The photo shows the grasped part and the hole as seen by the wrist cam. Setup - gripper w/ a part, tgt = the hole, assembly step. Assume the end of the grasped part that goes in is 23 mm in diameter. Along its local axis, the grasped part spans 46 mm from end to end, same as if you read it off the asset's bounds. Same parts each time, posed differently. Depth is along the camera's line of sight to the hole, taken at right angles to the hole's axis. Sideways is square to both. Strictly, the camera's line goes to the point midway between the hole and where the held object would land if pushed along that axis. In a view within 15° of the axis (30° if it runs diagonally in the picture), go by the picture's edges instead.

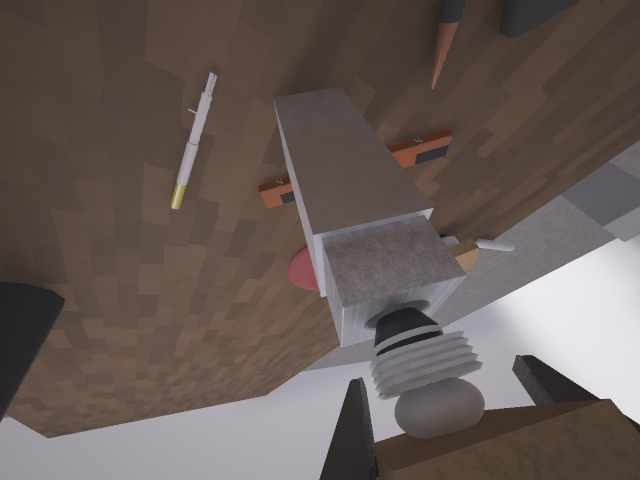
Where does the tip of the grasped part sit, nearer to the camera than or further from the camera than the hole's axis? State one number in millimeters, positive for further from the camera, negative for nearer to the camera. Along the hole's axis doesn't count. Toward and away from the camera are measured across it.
0

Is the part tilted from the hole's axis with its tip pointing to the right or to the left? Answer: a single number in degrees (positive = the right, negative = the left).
0

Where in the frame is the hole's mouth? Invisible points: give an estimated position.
(397, 316)

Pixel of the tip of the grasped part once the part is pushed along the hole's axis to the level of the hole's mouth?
(396, 316)

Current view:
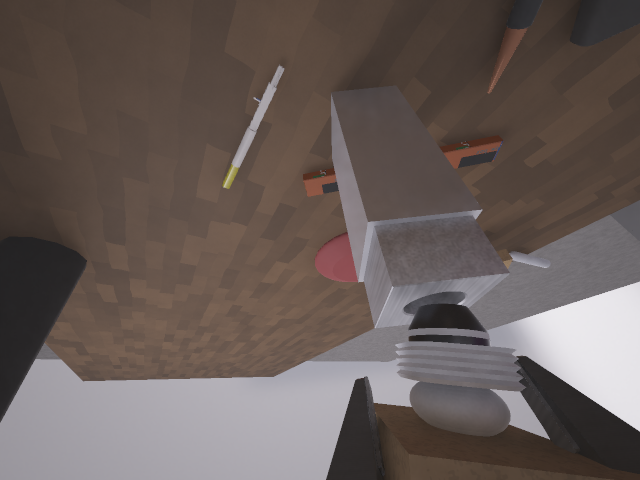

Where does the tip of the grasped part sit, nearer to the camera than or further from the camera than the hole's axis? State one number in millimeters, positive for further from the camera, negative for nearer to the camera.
-11

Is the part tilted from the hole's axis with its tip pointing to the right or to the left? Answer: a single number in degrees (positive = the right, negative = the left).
14

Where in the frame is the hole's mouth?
(434, 305)

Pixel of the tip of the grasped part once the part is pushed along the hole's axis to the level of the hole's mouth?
(436, 293)

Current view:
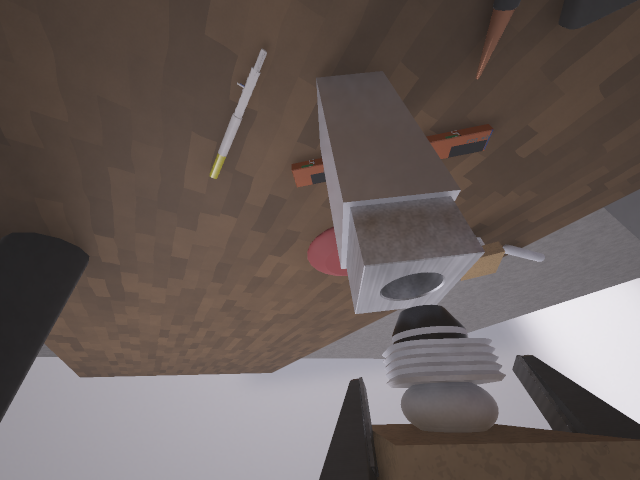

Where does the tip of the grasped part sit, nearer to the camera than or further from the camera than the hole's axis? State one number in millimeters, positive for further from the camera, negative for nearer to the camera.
-2

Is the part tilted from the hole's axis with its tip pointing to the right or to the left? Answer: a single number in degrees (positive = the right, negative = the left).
5

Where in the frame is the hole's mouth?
(411, 288)

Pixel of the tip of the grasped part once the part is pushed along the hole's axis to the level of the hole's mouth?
(412, 286)

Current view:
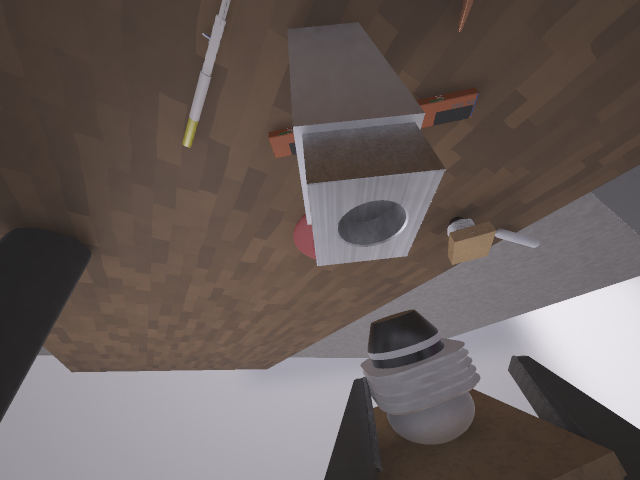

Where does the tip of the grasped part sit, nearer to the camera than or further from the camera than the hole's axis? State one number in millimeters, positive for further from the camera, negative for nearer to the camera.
17

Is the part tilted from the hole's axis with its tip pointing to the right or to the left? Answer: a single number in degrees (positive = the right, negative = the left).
-6

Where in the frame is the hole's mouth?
(372, 226)

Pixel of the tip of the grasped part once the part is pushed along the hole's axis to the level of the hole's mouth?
(374, 251)

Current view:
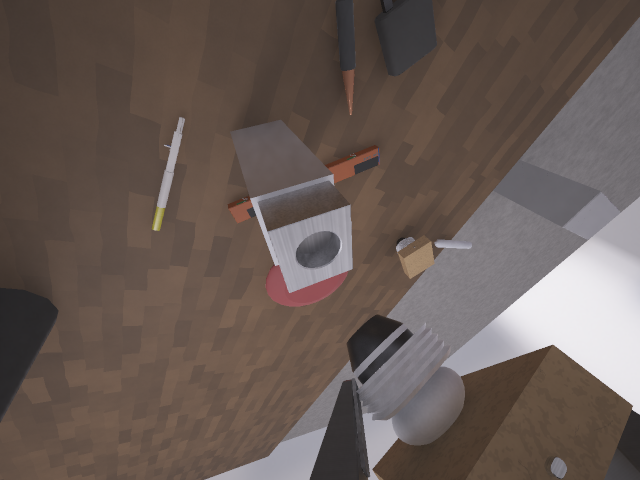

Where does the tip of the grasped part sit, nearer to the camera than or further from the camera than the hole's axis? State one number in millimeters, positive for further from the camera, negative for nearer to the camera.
-2

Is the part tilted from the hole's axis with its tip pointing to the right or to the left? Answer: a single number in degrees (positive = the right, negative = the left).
-13

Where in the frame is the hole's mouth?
(319, 251)

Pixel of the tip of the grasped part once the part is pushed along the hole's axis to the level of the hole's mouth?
(318, 248)

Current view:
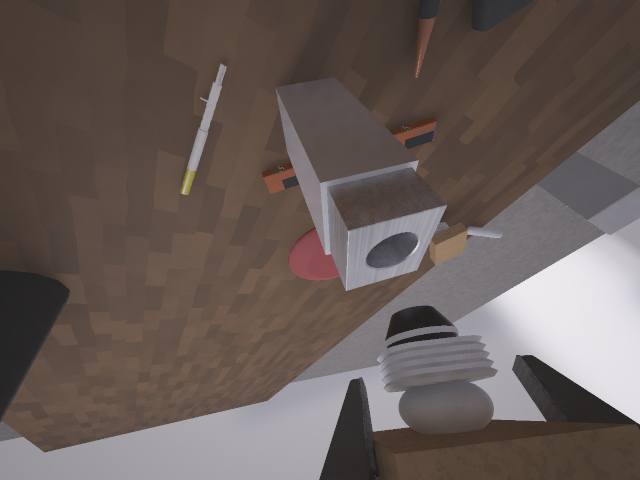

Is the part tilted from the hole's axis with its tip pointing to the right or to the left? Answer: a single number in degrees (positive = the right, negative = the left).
11

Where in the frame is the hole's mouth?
(392, 252)

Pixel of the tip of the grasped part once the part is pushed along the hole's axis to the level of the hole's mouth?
(380, 256)

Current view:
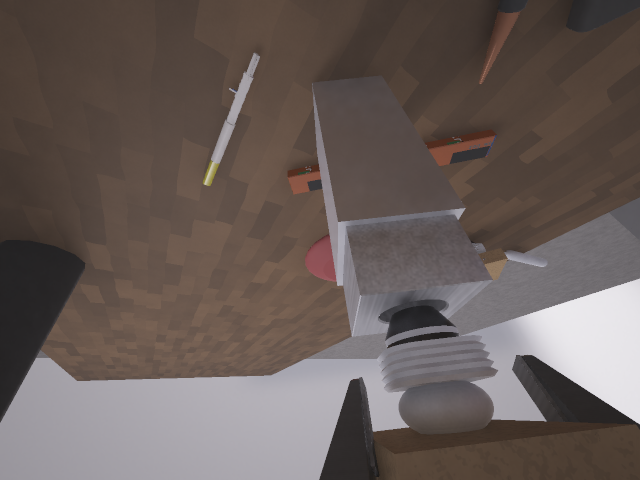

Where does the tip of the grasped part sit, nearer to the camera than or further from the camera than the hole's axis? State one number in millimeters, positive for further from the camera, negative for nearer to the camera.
0

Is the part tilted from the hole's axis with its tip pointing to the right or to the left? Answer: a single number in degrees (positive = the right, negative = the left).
0

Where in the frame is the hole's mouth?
(412, 313)

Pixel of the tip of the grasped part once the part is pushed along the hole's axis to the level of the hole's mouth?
(412, 313)

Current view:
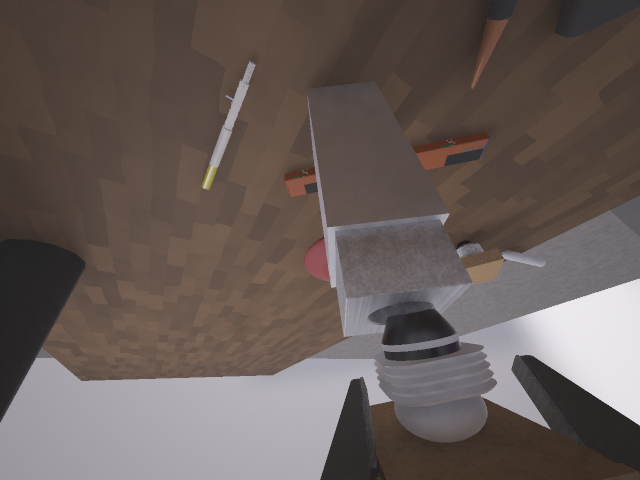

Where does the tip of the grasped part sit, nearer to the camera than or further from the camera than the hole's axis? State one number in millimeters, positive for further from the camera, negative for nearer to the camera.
-8

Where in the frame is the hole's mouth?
(399, 314)

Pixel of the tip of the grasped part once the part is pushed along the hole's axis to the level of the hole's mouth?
(407, 305)
